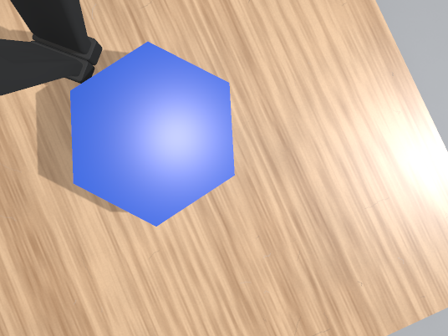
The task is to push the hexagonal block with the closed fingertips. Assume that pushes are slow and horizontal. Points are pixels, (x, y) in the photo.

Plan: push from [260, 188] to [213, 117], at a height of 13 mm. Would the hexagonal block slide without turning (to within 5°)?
No
